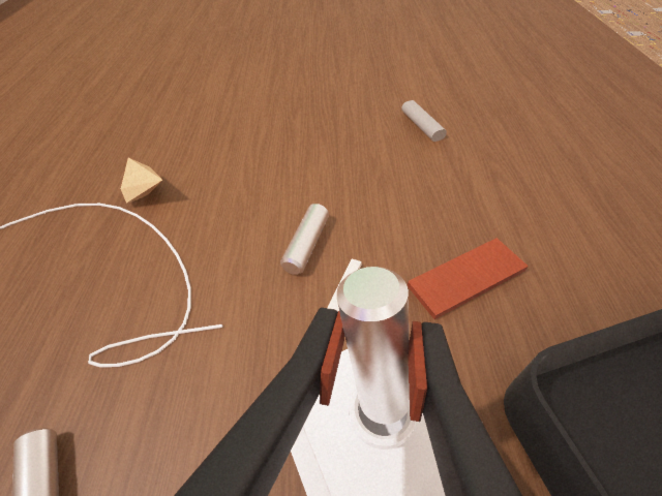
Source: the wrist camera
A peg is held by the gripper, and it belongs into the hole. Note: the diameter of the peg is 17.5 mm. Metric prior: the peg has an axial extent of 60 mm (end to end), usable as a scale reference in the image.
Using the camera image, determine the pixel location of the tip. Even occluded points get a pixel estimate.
(384, 400)

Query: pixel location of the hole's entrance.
(382, 408)

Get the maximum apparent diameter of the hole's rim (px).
53 px

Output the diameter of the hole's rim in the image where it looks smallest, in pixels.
48 px

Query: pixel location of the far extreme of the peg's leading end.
(389, 383)

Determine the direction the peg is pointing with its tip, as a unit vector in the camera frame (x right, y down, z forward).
[0.15, 0.73, 0.66]

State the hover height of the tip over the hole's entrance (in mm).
8 mm

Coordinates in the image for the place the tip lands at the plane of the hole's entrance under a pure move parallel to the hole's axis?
(383, 407)

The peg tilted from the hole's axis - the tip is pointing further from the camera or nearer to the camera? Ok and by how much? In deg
Nearer, 5 degrees

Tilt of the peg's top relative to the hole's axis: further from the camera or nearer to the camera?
Further

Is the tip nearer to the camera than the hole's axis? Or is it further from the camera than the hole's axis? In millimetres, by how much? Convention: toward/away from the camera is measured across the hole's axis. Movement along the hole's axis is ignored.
0 mm

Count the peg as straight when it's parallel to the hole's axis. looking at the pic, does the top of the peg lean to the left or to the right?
left

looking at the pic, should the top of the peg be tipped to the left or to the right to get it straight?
right
